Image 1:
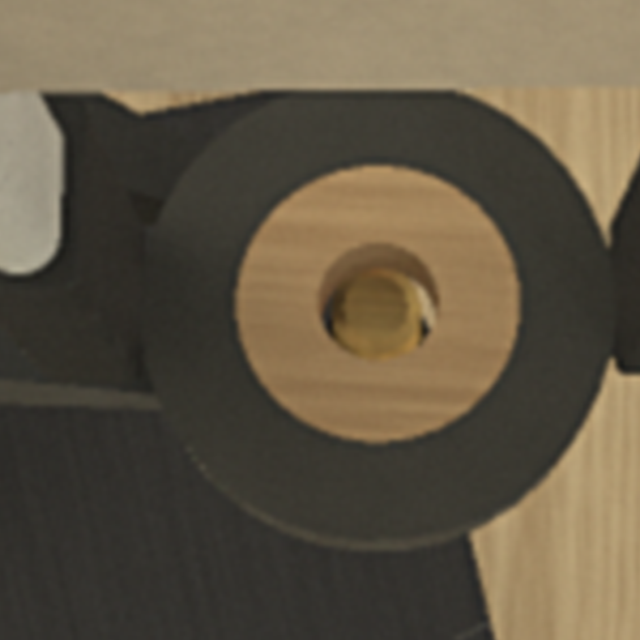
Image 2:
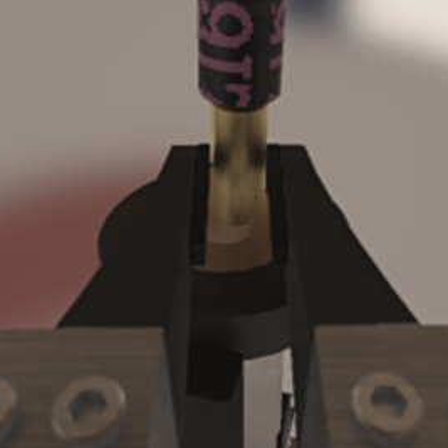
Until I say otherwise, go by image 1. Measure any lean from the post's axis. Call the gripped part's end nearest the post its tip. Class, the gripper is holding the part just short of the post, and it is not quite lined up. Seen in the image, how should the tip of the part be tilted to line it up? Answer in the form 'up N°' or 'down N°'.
up 1.9°
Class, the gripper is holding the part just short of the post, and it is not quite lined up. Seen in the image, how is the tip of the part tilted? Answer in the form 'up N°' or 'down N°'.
down 1.9°
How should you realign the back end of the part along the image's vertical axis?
Tilt it down
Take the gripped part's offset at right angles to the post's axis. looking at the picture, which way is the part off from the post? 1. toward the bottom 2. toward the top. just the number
1
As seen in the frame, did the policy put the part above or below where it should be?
Below
